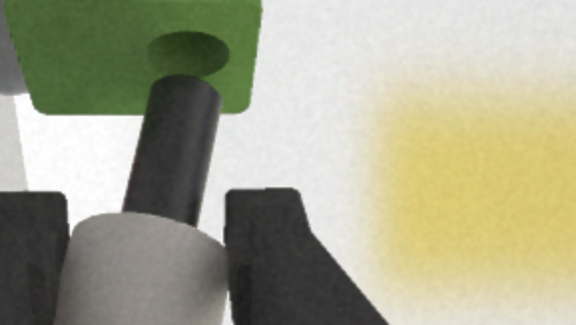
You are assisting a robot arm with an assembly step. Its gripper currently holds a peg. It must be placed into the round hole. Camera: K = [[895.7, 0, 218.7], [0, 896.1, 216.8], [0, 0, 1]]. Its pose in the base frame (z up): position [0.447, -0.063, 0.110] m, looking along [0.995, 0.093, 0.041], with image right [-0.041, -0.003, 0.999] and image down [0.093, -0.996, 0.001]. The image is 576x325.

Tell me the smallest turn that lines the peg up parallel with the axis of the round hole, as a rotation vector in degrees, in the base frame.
[-11, 3, 2]

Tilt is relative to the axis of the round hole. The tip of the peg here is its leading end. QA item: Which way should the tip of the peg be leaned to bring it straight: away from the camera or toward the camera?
The tip should be leaned 2° toward the camera.

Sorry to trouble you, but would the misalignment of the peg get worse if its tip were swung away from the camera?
Yes

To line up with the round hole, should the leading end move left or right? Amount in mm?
0.0 mm

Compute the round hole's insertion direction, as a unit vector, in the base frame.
[0.30, 0.95, -0.01]

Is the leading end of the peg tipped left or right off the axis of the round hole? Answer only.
right

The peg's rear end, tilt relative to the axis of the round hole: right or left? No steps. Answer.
left

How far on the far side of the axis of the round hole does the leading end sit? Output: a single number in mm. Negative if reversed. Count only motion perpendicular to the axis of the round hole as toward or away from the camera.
3.1

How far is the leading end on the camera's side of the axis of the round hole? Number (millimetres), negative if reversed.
-3.1

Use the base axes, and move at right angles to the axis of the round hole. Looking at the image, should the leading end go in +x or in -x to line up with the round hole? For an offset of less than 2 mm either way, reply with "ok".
-x

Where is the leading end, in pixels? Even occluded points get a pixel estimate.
(187, 92)

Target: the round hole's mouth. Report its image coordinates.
(187, 55)

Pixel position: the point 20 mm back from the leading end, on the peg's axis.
(161, 207)

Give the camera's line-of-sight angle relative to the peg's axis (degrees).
58°

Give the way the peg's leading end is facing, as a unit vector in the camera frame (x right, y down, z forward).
[0.17, -0.90, 0.41]

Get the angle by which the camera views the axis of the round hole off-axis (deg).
57°

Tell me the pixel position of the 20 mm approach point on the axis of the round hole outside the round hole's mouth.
(189, 174)

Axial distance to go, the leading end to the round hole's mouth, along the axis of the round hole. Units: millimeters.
4.5 mm

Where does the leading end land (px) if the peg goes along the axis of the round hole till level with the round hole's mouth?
(186, 66)

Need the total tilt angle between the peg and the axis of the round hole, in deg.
12°
